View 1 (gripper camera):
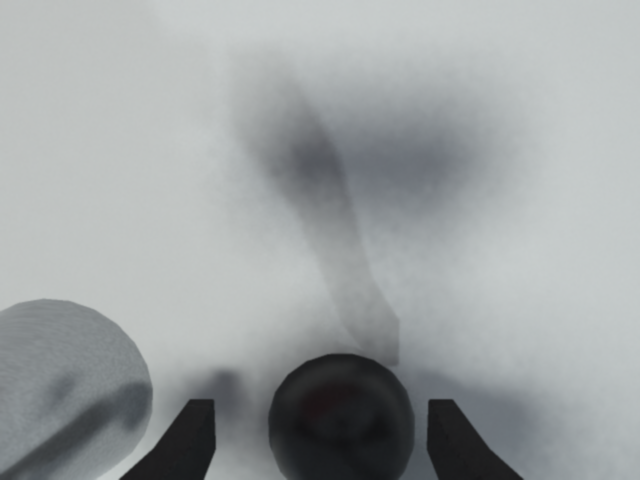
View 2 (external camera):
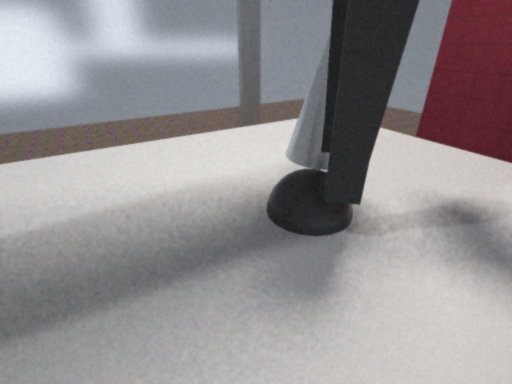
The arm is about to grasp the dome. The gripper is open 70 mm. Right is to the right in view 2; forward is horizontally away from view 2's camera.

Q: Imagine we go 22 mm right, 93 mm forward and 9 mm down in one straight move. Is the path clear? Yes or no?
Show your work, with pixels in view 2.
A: Path of the gripper's tip: (336, 170) to (334, 140)
Height above the table: 28 mm to 19 mm
After 18 mm, a finger hits the dome at (325, 183).
Answer: No
